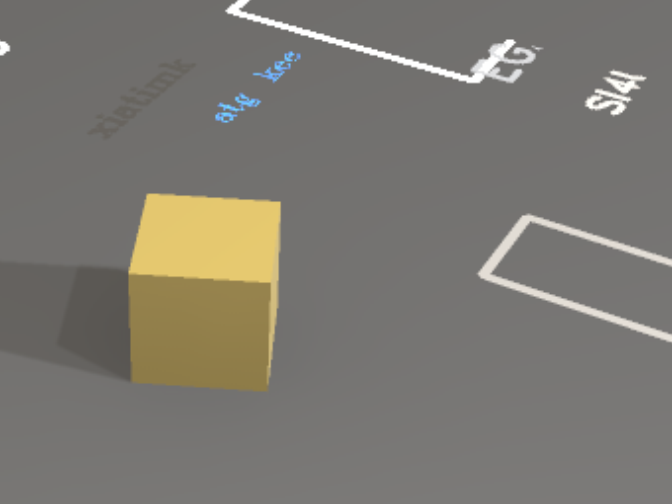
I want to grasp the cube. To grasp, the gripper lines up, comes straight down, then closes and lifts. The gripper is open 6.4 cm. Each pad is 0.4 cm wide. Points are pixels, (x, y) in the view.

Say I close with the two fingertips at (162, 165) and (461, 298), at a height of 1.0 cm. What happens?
The fingers miss it, and close on air.
